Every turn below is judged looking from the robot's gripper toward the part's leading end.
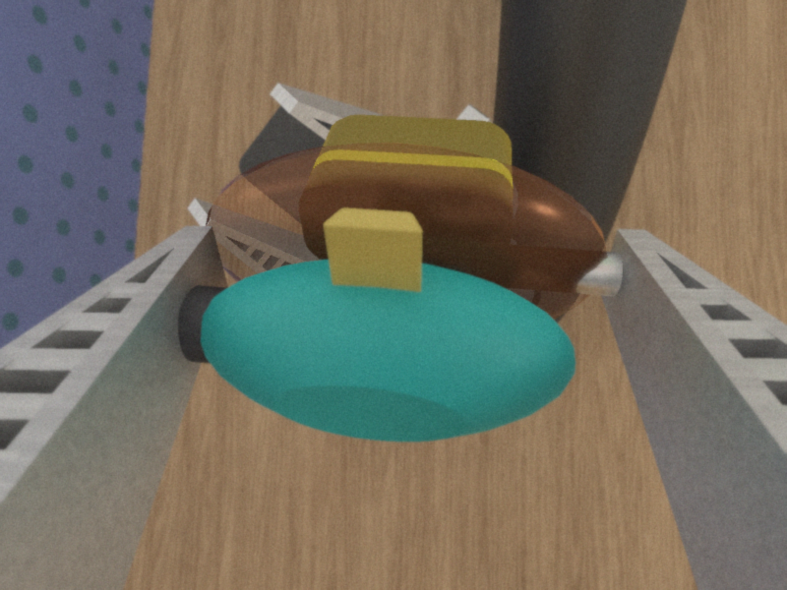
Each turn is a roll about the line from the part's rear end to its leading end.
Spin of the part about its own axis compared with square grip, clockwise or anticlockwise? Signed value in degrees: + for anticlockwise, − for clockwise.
0.4
